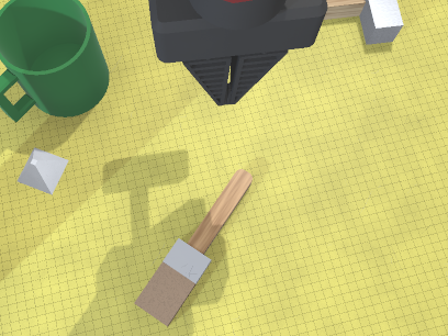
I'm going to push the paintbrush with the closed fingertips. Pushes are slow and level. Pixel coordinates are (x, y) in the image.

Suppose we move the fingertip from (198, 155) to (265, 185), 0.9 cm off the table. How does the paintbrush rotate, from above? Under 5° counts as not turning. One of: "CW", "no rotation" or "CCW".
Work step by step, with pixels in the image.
In the image, it goes mostly right.
The center of mass is at (194, 251).
The push's line passes above the center of mass.
Pushing right, above the center of mass, turns it clockwise.
Answer: CW
